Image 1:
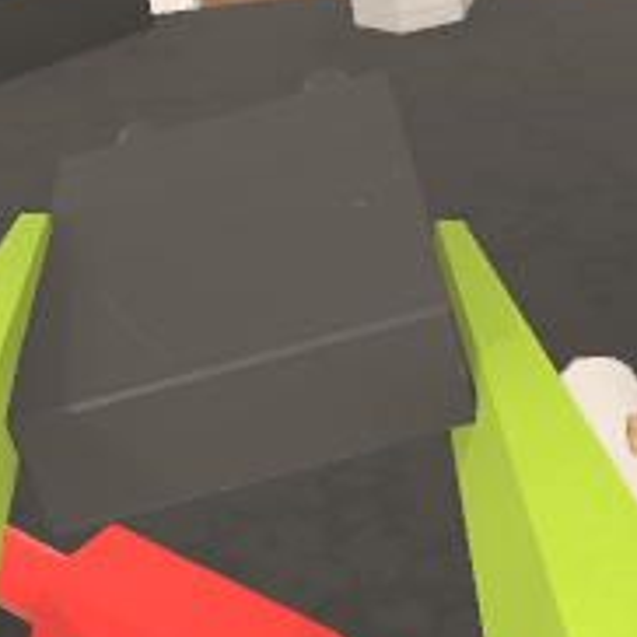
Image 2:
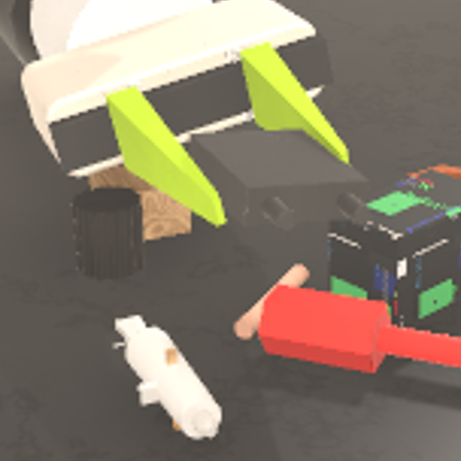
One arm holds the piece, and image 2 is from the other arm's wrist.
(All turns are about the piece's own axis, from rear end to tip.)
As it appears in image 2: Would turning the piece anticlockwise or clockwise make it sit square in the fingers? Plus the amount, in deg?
anticlockwise, 17.6 degrees
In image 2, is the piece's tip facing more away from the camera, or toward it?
toward
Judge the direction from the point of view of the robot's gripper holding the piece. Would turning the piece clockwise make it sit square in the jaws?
yes
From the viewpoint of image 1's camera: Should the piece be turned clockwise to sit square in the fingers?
yes
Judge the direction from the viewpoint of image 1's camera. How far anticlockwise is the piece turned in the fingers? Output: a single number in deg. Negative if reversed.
+17.6
